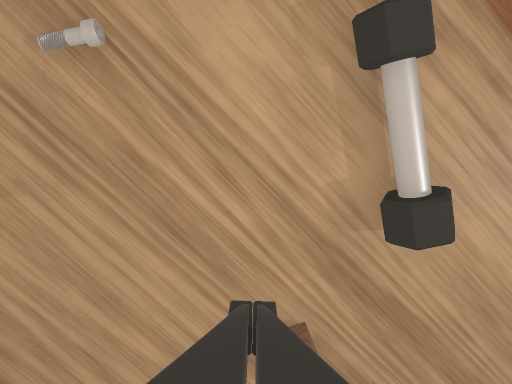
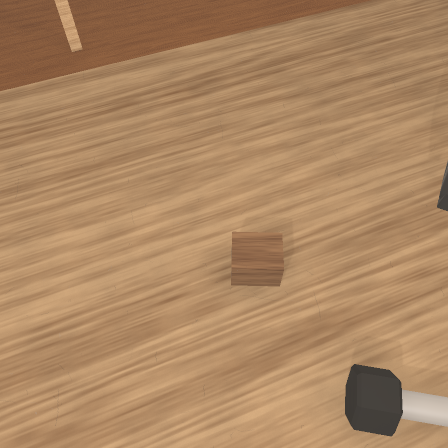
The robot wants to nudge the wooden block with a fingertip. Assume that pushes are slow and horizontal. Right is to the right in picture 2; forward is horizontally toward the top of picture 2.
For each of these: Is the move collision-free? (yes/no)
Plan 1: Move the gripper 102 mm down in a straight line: yes
